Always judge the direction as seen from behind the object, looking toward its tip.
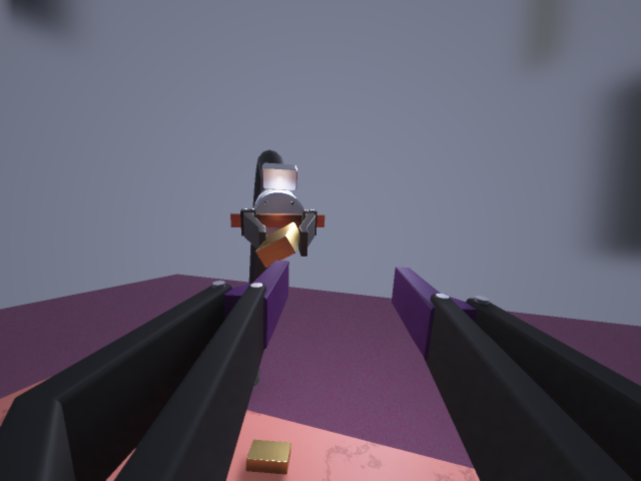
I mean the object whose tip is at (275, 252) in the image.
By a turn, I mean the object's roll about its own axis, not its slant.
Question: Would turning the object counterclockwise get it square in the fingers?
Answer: yes
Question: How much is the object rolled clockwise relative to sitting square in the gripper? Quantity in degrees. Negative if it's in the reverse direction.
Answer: +29
